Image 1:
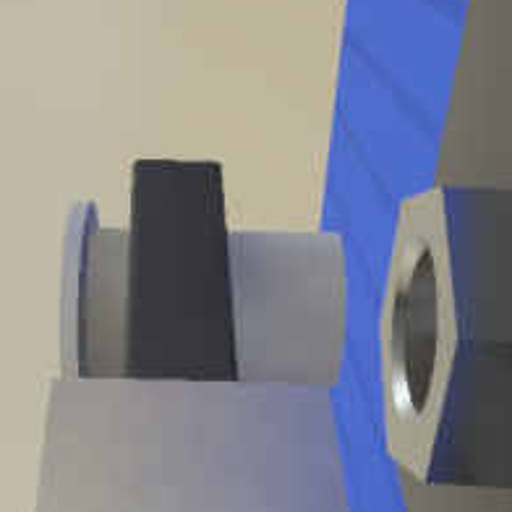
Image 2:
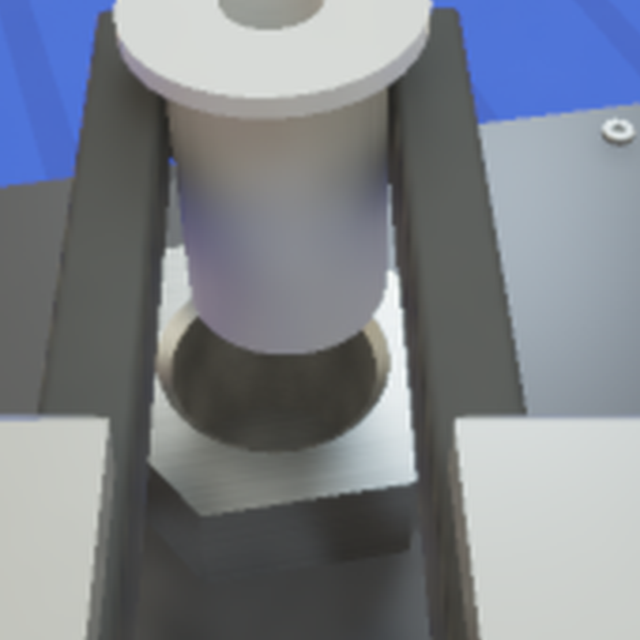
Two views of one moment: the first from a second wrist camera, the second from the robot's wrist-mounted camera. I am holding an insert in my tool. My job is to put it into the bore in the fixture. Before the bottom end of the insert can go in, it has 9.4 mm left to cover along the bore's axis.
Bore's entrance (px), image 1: (412, 330)
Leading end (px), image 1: (334, 309)
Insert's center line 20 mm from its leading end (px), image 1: (167, 304)
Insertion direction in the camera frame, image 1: [1.00, 0.06, -0.03]
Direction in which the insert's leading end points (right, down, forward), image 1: [1.00, 0.03, -0.05]
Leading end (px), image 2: (288, 278)
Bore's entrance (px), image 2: (273, 356)
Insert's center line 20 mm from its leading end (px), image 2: (278, 110)
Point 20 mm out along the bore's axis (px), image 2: (271, 202)
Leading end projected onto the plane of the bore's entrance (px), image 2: (288, 346)
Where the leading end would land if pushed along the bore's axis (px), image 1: (413, 314)
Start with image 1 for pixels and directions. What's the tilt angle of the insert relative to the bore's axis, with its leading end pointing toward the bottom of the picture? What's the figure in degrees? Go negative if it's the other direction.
-2
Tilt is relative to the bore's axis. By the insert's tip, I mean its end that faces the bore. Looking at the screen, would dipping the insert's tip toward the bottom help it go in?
Yes
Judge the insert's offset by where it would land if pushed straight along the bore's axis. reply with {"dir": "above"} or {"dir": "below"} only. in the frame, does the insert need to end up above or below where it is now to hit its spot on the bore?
{"dir": "below"}
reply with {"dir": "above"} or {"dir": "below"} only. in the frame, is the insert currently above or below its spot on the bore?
{"dir": "above"}
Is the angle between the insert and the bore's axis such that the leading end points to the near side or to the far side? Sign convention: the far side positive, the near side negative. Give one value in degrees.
-1
